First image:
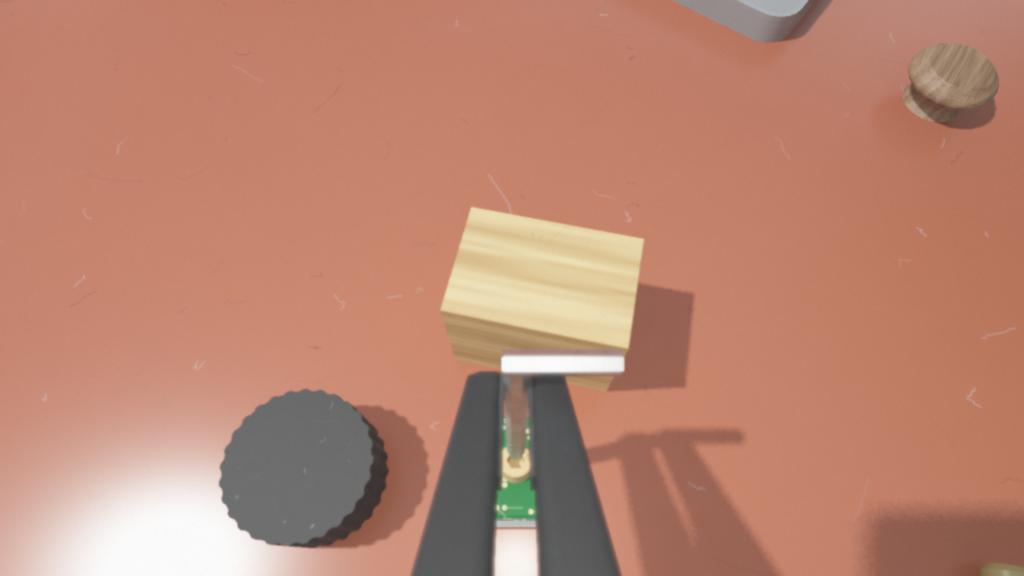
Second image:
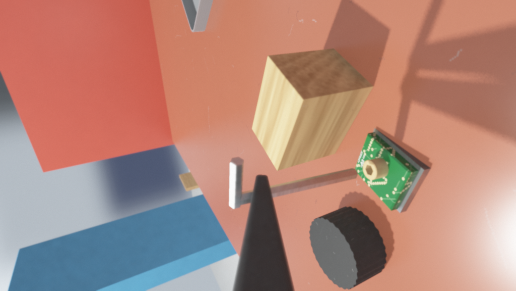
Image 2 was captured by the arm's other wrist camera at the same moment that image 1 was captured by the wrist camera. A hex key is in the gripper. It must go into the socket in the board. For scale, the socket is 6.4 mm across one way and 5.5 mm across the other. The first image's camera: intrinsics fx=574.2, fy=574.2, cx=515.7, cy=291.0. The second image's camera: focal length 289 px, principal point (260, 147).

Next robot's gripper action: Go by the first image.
It's lined up and straight, so slide it straight in.
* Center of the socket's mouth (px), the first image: (515, 460)
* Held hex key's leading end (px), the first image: (516, 451)
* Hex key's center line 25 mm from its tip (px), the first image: (516, 425)
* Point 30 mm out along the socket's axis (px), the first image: (515, 430)
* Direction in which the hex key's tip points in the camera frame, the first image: [0.00, 0.53, 0.85]
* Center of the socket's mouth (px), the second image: (369, 170)
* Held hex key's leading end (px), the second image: (354, 173)
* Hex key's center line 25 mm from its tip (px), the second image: (313, 182)
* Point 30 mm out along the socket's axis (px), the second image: (321, 180)
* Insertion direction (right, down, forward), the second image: [0.93, -0.15, 0.32]
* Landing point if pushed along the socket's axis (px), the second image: (369, 169)
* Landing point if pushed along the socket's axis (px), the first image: (516, 460)
